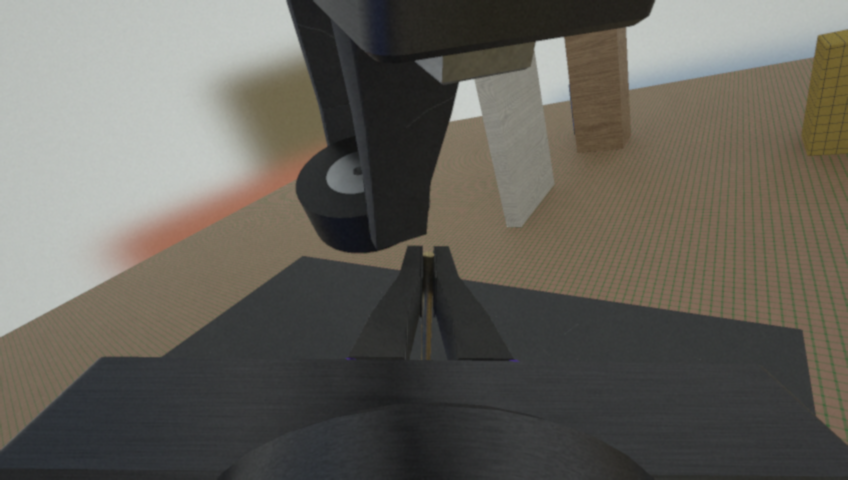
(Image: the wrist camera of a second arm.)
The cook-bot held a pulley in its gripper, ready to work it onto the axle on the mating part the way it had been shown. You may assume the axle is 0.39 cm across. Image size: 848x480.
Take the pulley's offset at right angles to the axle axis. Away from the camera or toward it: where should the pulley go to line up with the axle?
Toward it
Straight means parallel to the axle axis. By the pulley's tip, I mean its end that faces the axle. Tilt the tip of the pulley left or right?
Left
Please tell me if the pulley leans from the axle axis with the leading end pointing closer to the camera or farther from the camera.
farther
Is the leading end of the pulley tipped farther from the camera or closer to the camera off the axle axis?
farther
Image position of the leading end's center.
(372, 209)
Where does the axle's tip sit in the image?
(428, 253)
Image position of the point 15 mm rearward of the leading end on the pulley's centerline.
(361, 176)
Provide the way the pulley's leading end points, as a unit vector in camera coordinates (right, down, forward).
[0.14, 0.65, 0.75]
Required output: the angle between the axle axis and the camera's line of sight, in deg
61.7 deg
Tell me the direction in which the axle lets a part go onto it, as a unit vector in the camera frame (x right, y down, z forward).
[-0.02, 0.90, 0.44]
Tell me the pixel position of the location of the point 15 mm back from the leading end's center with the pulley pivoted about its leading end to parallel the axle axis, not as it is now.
(370, 168)
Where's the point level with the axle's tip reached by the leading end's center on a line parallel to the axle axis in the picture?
(373, 241)
